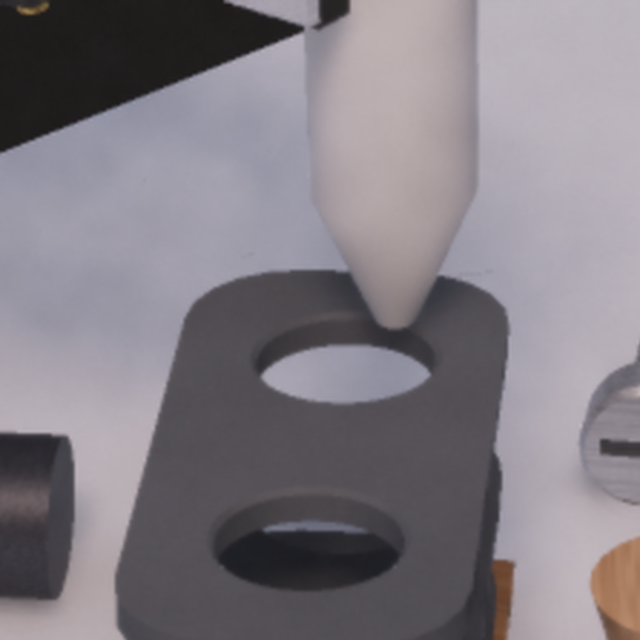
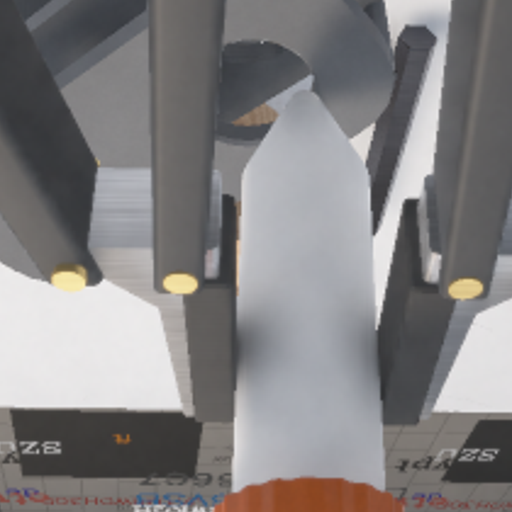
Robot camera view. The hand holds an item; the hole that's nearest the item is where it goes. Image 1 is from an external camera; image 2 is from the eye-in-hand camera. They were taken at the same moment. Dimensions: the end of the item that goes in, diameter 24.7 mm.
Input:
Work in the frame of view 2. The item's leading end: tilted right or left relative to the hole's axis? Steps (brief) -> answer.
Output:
Leading end at [304, 101]
50 mm back along its center line: [306, 299]
If it were straight, that would be at [323, 299]
The difference has a component of 16.4 px left
At about 5.54 px/mm, that's 16.4 / 5.54 = 3.0 mm
Its back end leans asin(3.0 / 50) = 3° that way, so its leading end points right
So: right
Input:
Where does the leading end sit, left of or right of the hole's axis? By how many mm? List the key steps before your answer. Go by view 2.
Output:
Leading end at [304, 101], hole at [250, 96]
Gap along the axis ≈ 2.0 mm
Pushed straight in, it lands at [304, 94]
Its miss has a component of 53.4 px right
Scale that way ≈ 4.87 px/mm
Offset = 53.4 / 4.87 = 11.0 mm
So: right, 11.0 mm
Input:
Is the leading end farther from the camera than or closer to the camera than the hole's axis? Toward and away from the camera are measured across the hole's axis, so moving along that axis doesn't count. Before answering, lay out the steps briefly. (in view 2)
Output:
View 2: leading end at [304, 101], hole at [250, 96]
View 1: leading end at [396, 317], hole at [345, 356]
Let g be the gap along the axis, d the offset away from view 2's camera, and s the offset to the right in view 2
s ≈ 11.0 mm
In view 2 it looks 1.7 mm out along the axis: 0.68 g + 0.73 d - 0.03 s = 1.7
In view 1 it looks 5.6 mm out along the axis: 0.88 g - 0.3 d + 0.38 s = 5.6
Solving: g = 1.9 mm, d = 1.0 mm
So: farther
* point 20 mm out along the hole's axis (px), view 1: [347, 235]
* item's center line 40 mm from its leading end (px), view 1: [391, 77]
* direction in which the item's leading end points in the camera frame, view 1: [0.14, 0.75, 0.65]
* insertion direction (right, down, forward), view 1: [0.10, 0.77, 0.62]
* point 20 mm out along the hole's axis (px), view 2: [254, 168]
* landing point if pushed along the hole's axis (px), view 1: [396, 329]
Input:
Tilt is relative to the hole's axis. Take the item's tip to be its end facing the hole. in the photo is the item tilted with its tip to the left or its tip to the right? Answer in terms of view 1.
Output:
right
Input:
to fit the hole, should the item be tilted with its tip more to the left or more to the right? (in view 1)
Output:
left
